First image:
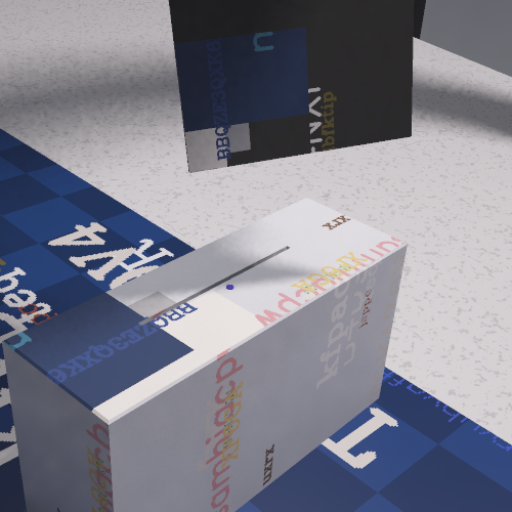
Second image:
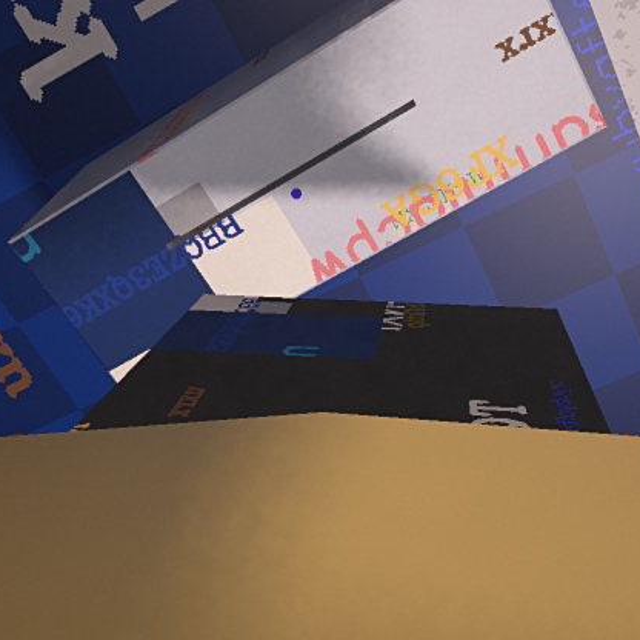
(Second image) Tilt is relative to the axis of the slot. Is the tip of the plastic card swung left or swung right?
It's swung right.
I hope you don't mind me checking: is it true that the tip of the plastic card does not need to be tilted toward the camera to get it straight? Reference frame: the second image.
No
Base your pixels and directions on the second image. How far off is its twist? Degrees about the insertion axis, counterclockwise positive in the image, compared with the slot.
-31
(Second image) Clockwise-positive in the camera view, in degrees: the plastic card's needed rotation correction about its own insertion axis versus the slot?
-31°
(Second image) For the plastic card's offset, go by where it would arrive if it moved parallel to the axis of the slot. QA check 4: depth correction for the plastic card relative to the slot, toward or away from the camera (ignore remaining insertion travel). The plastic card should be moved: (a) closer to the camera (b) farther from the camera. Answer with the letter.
a
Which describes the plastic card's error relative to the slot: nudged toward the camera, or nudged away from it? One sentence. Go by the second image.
It's nudged away from the camera.
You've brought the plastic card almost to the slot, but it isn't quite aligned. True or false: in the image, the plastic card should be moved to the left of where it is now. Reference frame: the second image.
True
